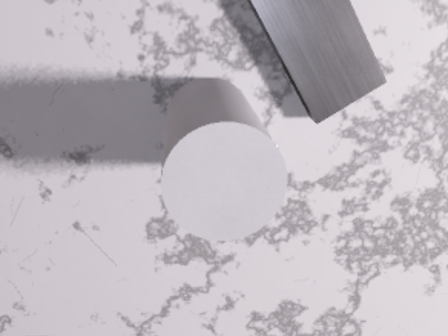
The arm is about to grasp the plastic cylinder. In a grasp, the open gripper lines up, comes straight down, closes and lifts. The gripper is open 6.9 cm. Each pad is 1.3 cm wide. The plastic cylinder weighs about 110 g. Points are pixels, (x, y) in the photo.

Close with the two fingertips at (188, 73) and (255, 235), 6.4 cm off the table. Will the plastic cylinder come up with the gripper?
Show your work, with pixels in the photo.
Way in: clear.
The fingers overlap it by 2.5 cm from their tips.
Width at the pads: 4.1 cm
Once gripped, the pads press on it head-on.
Weight: about 110 g
Center of mass: (214, 147), 0.3 cm horizontally from the middle of where it's gripped
The pads can hold that.
Answer: Yes
